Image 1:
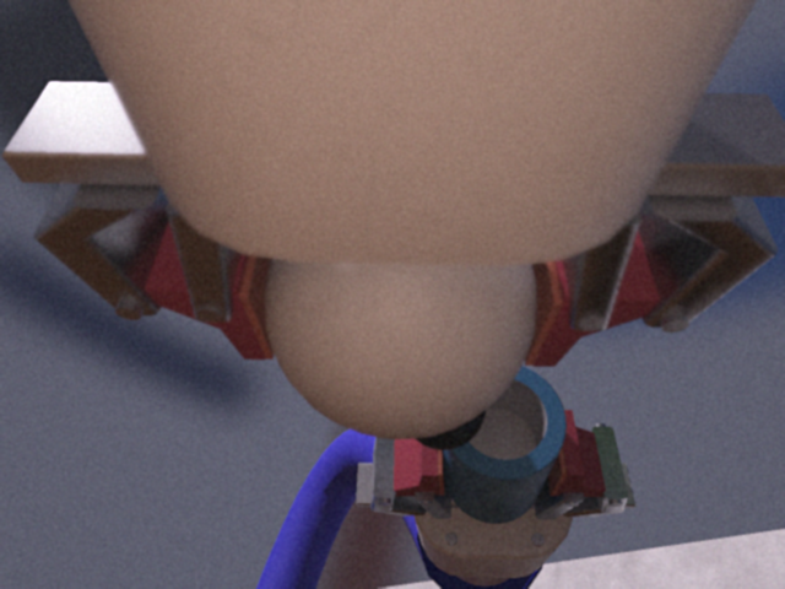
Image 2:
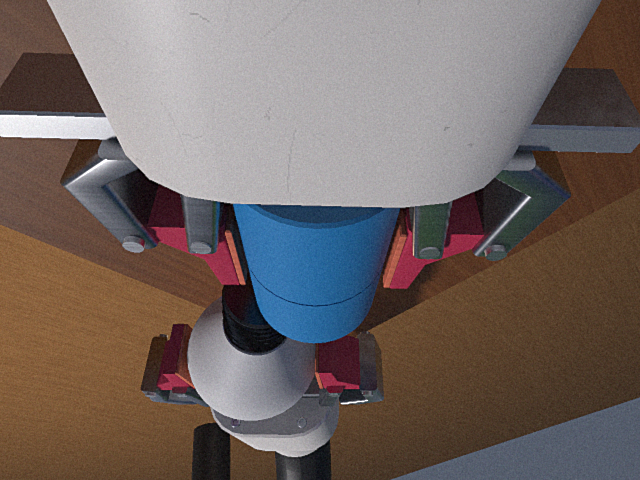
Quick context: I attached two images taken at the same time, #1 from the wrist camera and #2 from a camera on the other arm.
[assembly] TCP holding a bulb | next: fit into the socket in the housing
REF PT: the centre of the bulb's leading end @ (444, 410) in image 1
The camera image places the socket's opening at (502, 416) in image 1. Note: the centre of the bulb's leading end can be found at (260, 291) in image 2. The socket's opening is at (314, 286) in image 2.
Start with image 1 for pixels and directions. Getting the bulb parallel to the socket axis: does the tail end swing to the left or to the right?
Right
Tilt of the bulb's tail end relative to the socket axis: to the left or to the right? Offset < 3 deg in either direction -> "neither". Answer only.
Left
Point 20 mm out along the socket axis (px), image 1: (507, 388)
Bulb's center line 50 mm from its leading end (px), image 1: (409, 325)
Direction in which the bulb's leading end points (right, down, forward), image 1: [0.24, 0.57, 0.79]
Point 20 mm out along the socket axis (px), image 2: (314, 311)
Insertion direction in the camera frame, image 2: [0.02, -0.54, -0.84]
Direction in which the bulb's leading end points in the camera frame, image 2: [0.16, -0.55, -0.82]
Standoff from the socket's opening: 3.9 mm
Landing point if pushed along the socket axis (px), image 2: (259, 286)
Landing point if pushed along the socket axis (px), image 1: (444, 415)
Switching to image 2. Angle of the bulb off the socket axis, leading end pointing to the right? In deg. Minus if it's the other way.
8
